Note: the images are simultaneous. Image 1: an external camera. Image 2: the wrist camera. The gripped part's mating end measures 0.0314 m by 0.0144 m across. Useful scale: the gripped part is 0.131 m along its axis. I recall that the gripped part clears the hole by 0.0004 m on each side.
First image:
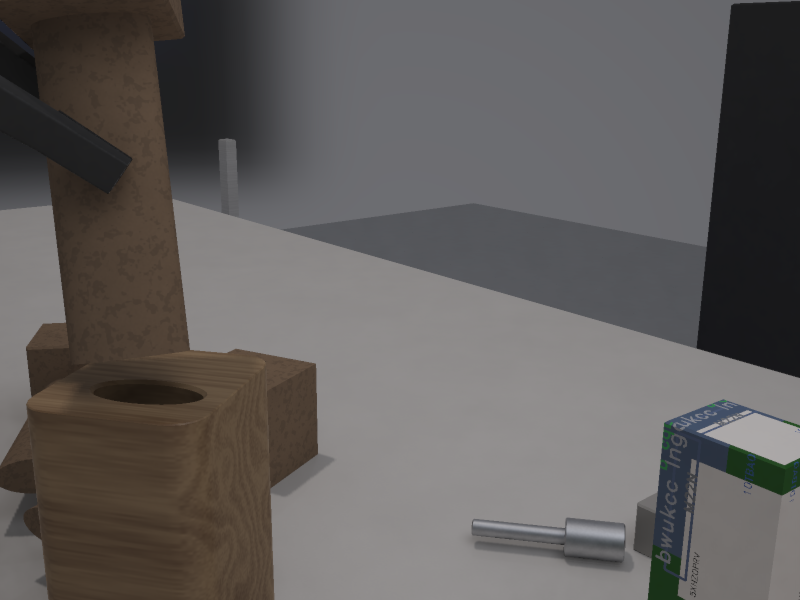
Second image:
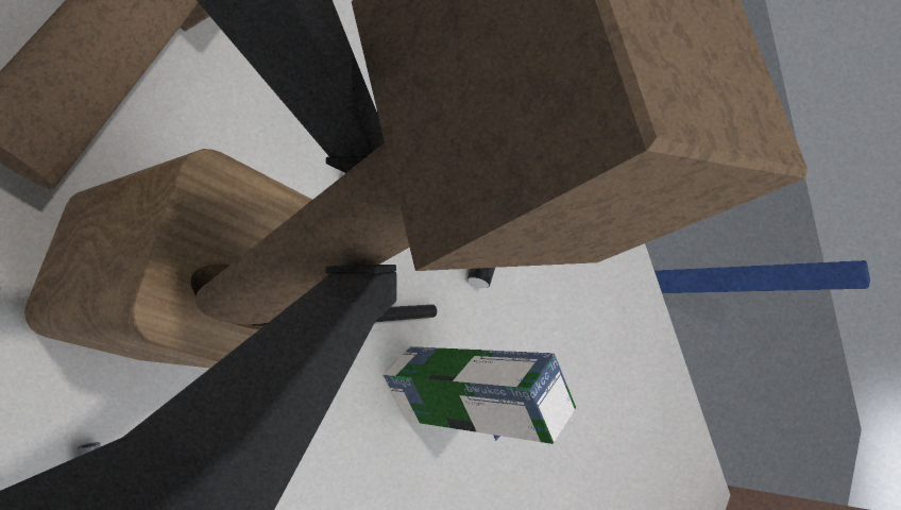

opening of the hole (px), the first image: [147, 391]
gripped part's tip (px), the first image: [131, 357]
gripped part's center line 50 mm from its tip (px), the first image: [109, 173]
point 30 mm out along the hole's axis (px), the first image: [140, 285]
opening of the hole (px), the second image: [245, 295]
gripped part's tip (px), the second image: [253, 297]
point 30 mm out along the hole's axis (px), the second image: [308, 293]
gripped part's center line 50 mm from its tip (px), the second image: [353, 231]
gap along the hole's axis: 10 mm
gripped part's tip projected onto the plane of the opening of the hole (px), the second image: [233, 298]
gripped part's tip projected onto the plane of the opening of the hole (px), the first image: [133, 393]

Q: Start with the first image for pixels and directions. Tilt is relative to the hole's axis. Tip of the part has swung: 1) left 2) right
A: 2

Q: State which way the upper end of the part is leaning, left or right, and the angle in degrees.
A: Left, 2 degrees

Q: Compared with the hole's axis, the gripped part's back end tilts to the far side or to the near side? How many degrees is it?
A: far side, 17 degrees

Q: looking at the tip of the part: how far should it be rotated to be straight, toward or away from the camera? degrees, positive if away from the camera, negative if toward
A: +17°

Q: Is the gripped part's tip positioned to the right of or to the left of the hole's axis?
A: left

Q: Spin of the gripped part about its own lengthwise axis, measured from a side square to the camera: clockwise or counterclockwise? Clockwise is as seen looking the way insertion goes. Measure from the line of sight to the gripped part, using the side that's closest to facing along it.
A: clockwise

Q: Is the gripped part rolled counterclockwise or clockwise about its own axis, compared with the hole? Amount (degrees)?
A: counterclockwise, 20 degrees

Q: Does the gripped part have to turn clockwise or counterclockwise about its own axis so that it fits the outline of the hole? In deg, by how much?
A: clockwise, 20 degrees
